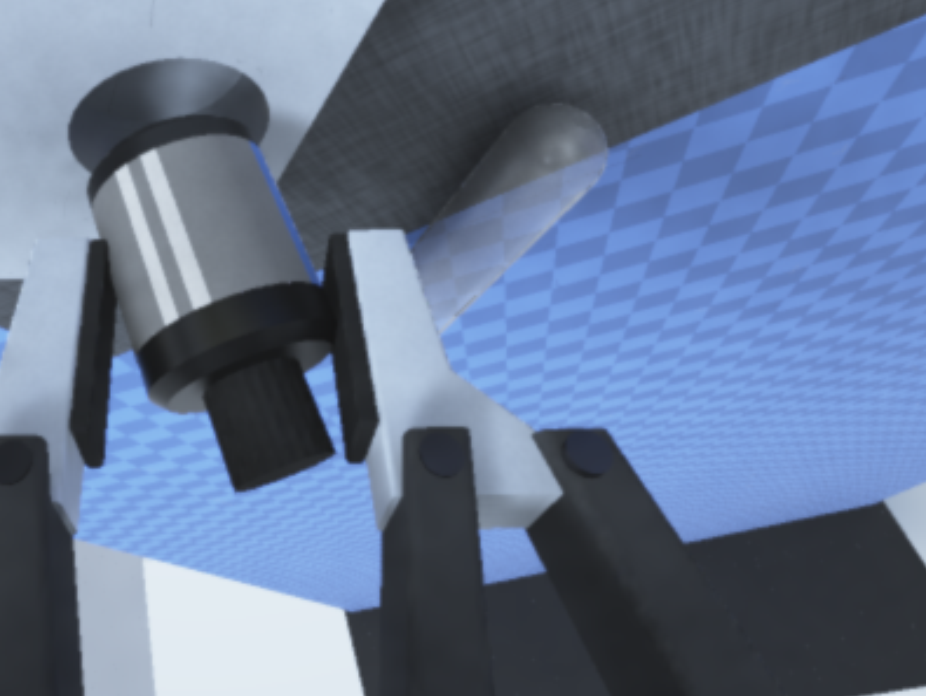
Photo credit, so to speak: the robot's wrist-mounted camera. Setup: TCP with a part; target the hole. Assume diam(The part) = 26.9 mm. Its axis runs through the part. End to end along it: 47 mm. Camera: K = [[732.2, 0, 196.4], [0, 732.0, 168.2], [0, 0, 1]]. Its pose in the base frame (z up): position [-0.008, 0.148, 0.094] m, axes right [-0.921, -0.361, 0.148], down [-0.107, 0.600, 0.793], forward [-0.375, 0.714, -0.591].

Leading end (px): [169, 161]
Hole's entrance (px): [170, 131]
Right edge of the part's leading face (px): [239, 139]
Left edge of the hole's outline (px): [70, 147]
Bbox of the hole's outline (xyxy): [67, 57, 269, 190]
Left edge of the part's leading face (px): [97, 184]
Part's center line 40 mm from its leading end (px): [264, 415]
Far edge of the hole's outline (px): [179, 188]
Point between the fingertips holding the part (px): [218, 260]
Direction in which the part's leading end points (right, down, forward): [-0.32, -0.81, 0.49]
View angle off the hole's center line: 51°
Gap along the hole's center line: 2 mm
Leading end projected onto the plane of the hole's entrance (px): [167, 149]
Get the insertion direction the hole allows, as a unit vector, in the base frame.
[0.00, 0.00, -1.00]
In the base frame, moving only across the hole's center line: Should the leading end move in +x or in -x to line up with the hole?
+x
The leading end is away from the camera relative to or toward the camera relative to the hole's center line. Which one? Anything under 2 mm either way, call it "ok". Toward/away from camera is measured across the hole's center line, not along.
Away
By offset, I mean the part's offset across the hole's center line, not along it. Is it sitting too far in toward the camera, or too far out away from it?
Too far out away from it
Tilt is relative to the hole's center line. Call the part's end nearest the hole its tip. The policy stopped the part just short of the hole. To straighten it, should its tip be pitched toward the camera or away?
Its tip should be pitched away from the camera.
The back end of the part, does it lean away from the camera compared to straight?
Yes
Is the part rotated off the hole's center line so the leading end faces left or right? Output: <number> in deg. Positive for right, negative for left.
-10
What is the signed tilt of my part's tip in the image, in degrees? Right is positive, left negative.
-10°
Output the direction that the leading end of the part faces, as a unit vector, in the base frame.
[0.20, -0.02, -0.98]
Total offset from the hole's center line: 4 mm
